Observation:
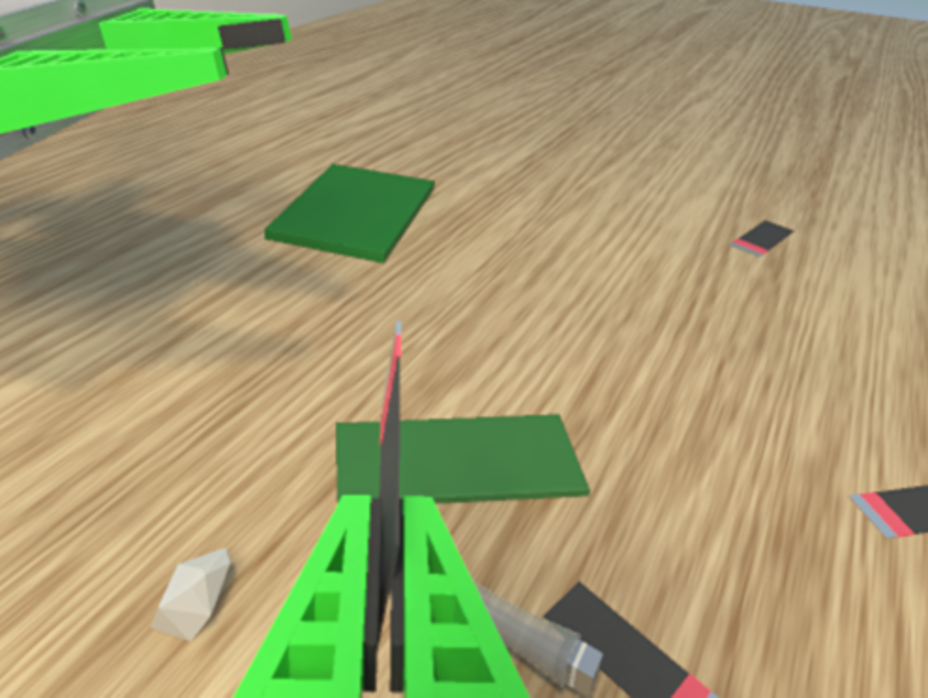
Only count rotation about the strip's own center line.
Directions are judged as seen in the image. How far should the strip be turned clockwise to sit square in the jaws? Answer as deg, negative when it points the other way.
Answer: -8

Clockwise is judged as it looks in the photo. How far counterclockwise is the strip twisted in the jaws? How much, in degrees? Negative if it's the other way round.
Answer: -8

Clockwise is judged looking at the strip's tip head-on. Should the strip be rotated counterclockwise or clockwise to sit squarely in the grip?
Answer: Clockwise

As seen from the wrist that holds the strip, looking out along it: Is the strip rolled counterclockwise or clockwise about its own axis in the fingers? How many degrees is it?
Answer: Clockwise, 8°
